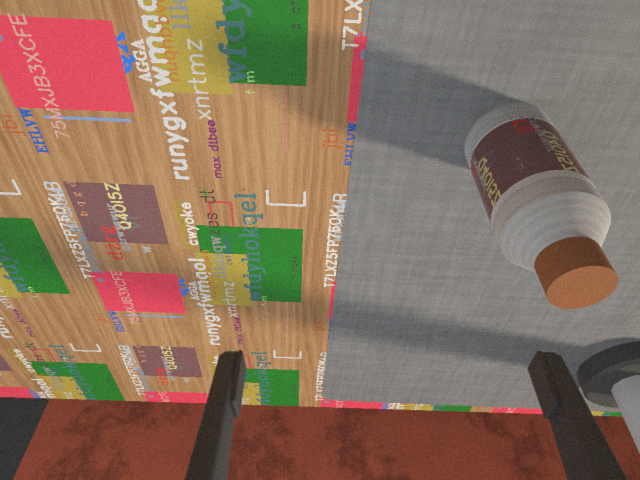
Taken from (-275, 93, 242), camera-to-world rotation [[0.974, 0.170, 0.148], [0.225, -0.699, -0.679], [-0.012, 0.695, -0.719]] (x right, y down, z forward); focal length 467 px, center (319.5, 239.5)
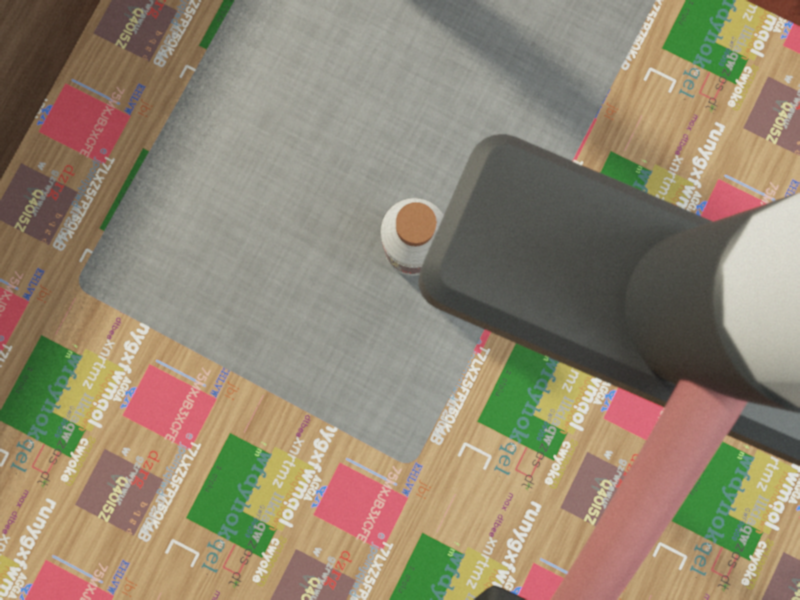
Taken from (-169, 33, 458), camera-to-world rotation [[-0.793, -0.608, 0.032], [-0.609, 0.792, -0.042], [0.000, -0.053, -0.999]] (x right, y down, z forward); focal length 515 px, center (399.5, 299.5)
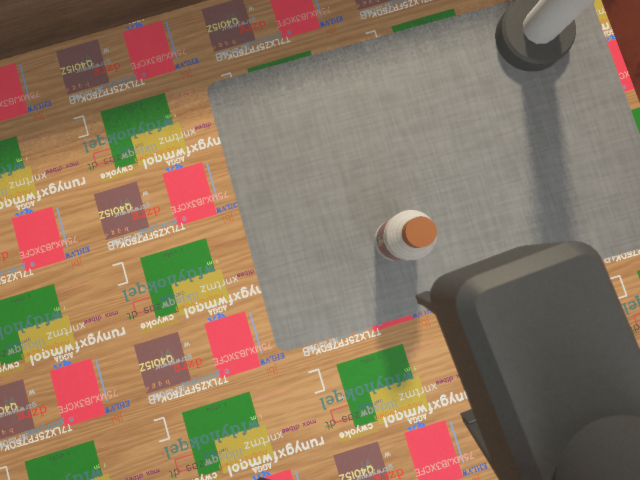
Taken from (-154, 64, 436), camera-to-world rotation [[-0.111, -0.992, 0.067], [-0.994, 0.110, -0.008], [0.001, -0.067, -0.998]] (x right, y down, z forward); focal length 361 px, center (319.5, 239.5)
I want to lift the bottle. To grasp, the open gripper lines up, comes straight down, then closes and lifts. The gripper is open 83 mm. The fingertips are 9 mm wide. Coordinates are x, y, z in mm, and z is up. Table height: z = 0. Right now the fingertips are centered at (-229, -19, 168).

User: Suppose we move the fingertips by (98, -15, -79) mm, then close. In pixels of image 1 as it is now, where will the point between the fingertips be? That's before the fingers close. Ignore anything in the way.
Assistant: (560, 254)

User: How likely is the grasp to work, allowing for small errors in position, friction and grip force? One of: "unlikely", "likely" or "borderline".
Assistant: likely
